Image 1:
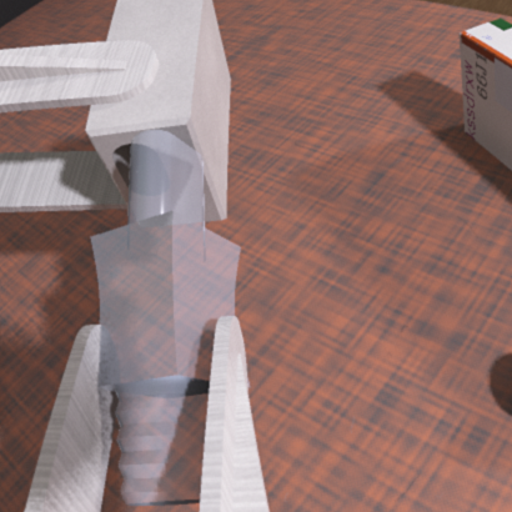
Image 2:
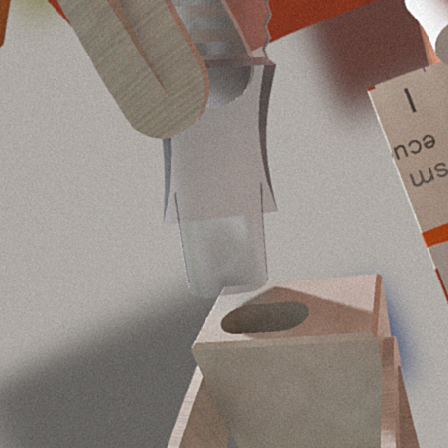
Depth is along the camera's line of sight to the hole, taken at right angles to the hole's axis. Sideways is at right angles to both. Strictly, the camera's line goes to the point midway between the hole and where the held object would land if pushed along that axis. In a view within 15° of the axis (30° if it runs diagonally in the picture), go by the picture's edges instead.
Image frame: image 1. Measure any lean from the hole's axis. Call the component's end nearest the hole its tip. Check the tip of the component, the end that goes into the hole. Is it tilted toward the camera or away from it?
Toward the camera

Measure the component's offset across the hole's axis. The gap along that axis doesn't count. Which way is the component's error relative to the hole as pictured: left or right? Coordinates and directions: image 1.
Right

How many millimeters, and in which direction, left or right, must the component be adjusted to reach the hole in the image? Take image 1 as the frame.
6.3 mm, left

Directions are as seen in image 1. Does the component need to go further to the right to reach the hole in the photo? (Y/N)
N

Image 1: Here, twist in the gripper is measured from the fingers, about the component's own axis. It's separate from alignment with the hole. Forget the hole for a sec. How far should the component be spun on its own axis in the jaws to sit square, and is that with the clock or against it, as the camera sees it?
22 degrees with the clock

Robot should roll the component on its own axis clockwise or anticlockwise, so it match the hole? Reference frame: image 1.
clockwise

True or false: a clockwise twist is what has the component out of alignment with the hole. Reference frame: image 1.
False

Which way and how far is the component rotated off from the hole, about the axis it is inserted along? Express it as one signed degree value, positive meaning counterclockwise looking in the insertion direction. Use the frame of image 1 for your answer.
+22°

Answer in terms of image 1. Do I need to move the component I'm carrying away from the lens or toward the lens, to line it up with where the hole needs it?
I need to move it away from the lens.

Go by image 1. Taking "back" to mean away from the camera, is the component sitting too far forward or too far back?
too far forward

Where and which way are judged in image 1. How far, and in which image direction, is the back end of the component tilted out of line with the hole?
4° to the right
